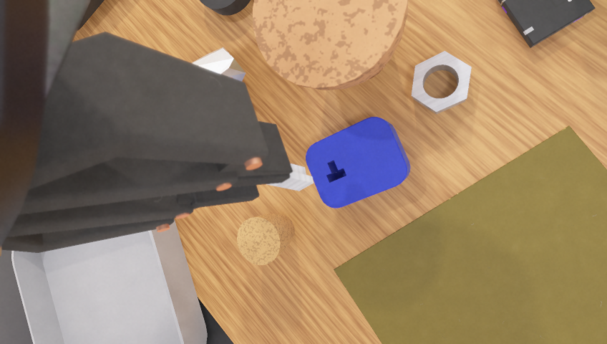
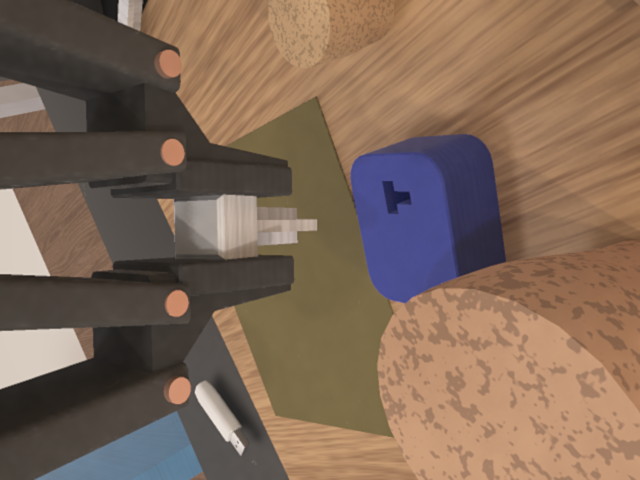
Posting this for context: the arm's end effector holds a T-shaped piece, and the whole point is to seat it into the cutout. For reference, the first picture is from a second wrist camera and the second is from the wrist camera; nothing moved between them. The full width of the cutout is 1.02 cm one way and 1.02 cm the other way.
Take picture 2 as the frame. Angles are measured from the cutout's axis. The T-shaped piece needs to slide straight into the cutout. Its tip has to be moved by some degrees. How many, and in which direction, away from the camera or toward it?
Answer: 27.3 degrees, toward the camera.
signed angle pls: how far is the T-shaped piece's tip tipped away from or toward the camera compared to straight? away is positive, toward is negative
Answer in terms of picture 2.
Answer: +27.3°
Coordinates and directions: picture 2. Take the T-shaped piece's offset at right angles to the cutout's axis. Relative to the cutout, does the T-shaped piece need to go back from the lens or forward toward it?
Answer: Back from the lens, 1 mm.
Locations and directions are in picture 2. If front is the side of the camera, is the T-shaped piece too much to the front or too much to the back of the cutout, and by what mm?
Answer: Too much to the front, 1 mm.
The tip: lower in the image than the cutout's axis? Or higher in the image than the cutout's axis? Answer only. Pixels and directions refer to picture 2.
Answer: Higher
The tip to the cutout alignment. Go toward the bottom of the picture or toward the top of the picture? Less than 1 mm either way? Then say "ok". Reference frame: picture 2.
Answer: Down
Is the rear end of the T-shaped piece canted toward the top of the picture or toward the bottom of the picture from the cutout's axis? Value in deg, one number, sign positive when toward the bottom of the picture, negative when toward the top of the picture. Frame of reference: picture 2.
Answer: -9.9
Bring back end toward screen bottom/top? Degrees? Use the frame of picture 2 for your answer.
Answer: Toward screen bottom, 9.9°
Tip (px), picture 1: [304, 177]
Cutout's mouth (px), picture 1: [334, 170]
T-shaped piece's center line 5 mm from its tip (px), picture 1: [296, 175]
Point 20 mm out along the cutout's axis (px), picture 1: [322, 172]
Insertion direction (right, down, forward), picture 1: [0.37, -0.06, 0.93]
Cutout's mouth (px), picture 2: [397, 197]
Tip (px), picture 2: [301, 225]
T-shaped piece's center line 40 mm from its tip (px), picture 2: [202, 227]
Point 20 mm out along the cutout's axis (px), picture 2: [348, 218]
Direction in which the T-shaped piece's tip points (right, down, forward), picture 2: [0.47, -0.03, 0.88]
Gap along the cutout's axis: 36 mm
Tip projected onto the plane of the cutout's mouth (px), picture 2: [396, 186]
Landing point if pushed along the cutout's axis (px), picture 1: [328, 172]
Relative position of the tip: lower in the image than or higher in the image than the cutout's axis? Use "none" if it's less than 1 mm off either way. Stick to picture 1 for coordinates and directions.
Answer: none
